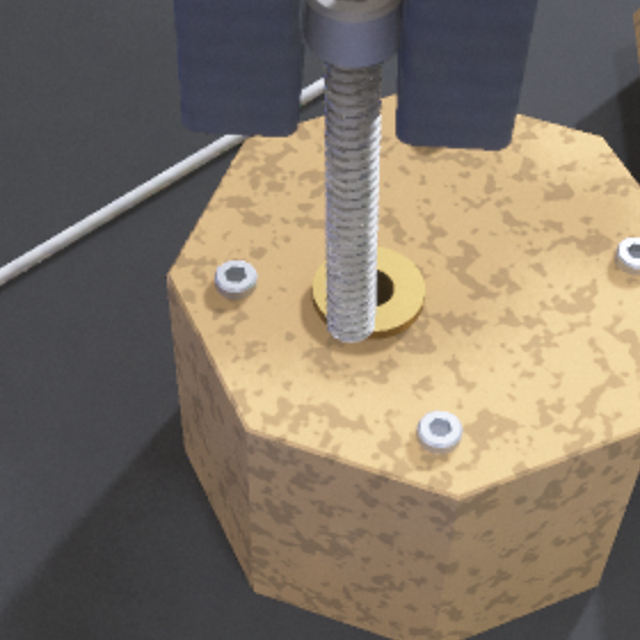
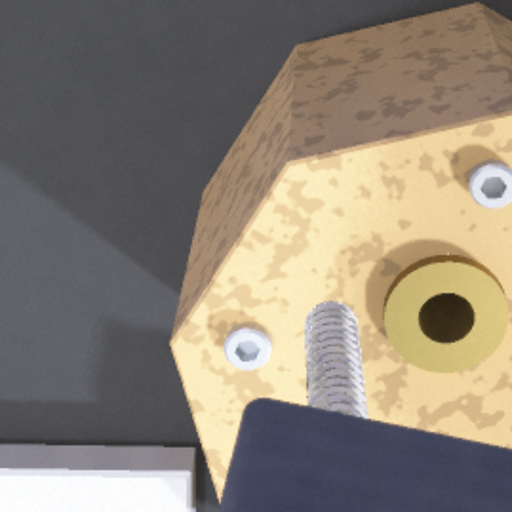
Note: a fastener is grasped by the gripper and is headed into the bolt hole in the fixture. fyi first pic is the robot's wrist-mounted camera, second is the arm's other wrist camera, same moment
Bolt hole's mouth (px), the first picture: (368, 287)
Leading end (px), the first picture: (350, 325)
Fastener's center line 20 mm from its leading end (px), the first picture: (352, 174)
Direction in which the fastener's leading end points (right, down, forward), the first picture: [0.00, 0.56, 0.83]
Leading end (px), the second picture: (330, 323)
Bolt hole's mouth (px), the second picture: (446, 318)
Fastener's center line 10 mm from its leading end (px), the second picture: (335, 388)
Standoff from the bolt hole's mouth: 8.1 mm
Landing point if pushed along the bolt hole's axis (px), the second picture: (330, 277)
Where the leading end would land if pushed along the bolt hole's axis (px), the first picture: (348, 375)
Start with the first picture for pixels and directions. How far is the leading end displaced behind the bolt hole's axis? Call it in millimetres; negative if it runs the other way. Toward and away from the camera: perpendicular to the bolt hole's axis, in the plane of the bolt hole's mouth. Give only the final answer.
-12.3
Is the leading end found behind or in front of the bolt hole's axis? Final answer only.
In front
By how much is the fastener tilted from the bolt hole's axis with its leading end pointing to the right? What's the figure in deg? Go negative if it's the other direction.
2
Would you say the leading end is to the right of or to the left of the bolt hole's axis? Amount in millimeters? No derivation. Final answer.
Left, 1.7 mm
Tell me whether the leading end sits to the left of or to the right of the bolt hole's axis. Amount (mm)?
Left, 1.7 mm
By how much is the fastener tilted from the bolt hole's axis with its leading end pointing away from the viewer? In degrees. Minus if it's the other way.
-2
